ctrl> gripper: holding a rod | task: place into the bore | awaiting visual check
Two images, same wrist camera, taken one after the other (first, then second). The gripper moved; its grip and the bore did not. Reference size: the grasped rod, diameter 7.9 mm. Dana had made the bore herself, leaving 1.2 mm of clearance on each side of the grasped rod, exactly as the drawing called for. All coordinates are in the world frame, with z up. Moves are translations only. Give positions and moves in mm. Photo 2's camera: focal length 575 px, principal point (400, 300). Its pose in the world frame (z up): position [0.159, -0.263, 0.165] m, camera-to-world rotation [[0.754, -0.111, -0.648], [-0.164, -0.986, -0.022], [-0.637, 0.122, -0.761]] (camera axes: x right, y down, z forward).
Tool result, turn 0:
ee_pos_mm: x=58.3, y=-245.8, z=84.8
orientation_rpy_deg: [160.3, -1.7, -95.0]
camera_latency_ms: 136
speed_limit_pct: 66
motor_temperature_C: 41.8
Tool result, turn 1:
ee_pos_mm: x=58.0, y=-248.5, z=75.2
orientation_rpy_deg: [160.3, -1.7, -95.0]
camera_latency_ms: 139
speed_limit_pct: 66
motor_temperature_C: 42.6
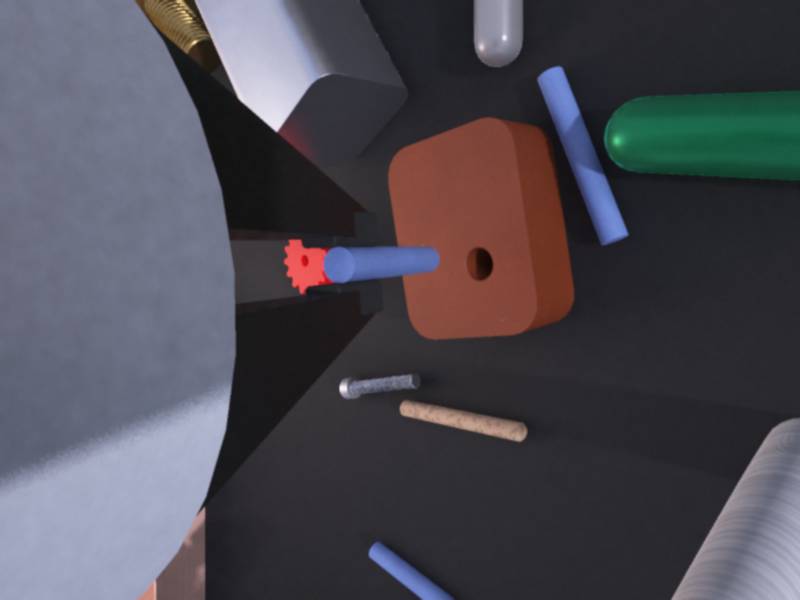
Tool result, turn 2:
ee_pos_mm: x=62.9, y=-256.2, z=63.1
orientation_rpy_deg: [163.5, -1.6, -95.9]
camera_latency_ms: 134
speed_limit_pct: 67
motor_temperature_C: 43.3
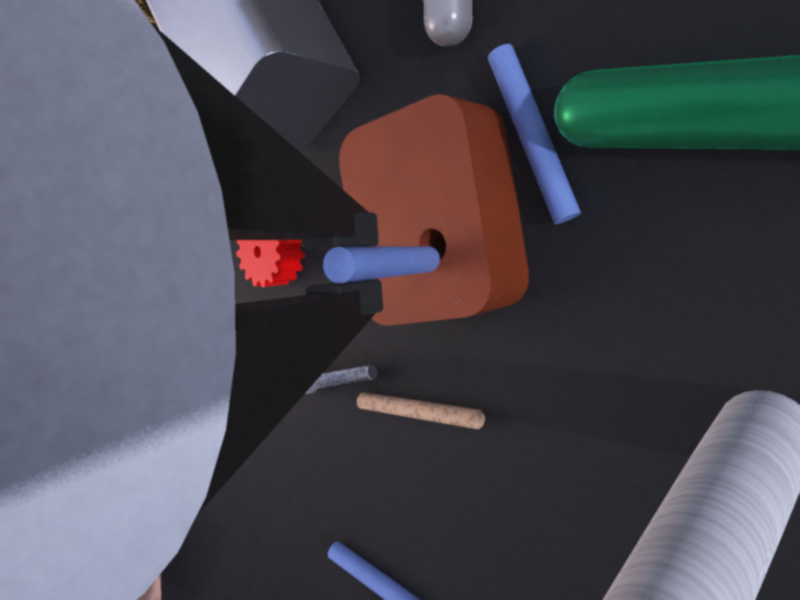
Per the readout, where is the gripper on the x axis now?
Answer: 62.9
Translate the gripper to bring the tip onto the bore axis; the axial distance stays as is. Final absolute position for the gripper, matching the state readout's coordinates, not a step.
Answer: x=64.4, y=-252.3, z=63.1
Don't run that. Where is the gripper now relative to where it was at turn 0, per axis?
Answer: x=4.6, y=-10.4, z=-21.7
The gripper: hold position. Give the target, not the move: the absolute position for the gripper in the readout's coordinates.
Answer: x=62.9, y=-256.2, z=63.1
